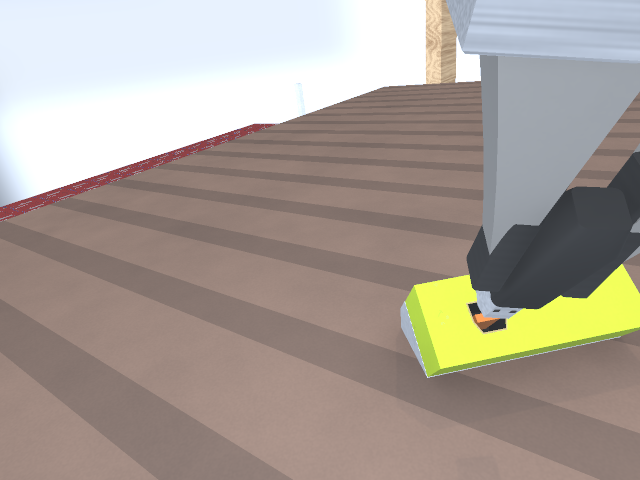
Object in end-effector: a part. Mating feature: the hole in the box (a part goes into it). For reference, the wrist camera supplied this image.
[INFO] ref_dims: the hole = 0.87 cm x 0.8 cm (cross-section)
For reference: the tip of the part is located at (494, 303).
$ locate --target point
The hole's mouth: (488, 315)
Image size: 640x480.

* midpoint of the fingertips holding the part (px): (524, 277)
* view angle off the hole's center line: 27 degrees
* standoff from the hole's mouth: 12.3 mm
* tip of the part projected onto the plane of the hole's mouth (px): (476, 317)
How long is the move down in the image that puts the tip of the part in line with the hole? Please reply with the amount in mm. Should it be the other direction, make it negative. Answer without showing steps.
-0.5
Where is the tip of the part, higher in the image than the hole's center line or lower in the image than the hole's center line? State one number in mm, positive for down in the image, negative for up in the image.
0.5
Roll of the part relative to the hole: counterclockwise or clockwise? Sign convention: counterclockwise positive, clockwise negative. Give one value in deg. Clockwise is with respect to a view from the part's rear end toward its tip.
-16
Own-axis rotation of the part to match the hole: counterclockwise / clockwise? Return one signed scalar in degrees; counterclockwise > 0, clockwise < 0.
16
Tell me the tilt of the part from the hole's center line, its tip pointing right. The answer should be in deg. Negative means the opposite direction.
2
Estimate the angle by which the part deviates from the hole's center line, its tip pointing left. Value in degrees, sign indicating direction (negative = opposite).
-2
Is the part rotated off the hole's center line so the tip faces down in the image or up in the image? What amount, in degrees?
0 degrees
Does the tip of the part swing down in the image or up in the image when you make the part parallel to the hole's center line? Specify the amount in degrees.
0 degrees
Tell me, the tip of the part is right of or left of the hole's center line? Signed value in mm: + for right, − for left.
-3.3
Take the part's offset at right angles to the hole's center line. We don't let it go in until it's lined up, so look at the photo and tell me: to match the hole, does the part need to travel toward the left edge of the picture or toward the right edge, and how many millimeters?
Toward the right edge, 3.3 mm
